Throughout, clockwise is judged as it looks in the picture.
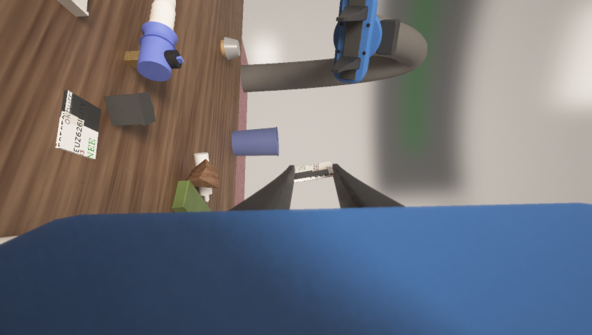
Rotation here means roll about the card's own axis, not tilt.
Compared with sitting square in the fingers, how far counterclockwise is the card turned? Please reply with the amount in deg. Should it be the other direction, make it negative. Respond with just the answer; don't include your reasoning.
8
